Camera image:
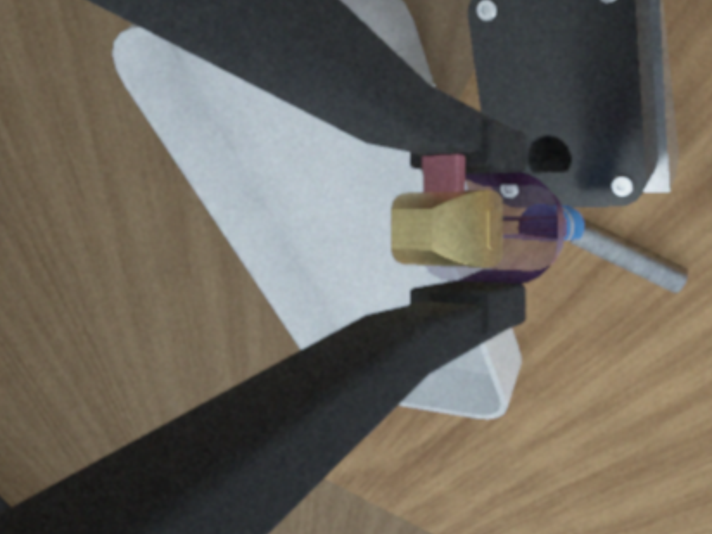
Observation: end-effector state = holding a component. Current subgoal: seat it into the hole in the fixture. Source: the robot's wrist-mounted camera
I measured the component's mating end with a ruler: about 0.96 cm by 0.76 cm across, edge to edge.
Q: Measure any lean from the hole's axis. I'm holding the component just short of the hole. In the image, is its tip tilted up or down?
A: Down
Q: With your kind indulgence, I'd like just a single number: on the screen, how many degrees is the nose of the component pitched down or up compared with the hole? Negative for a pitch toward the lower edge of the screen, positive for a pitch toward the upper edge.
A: -19°
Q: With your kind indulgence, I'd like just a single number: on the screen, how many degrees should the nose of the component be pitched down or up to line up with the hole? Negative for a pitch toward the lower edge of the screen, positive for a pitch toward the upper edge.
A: +19°
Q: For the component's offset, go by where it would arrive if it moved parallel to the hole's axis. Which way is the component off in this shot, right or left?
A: It's off to the right.
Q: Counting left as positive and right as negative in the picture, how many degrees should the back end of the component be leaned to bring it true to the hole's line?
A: -3°
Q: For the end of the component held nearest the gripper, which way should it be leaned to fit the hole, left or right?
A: right
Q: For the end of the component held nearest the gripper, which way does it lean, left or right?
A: left
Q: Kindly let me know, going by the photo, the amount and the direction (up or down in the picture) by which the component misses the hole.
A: Down, 11 mm
